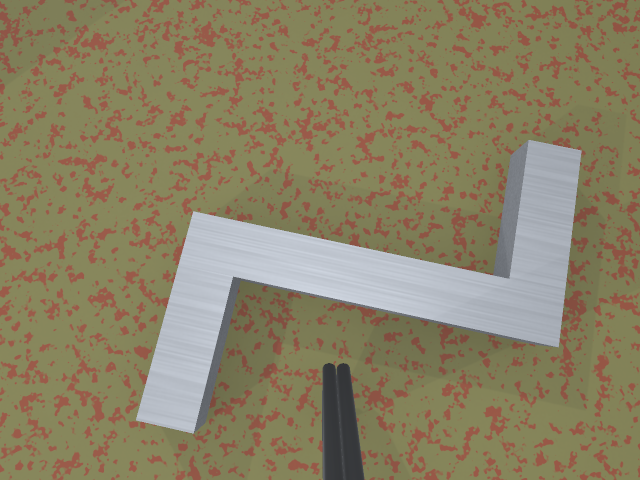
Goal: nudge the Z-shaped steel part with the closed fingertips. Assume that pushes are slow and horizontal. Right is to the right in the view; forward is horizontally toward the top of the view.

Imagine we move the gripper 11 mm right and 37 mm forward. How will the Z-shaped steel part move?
It slides along with almost no turn.

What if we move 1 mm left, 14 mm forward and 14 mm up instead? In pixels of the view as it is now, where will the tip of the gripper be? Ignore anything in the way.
(332, 338)
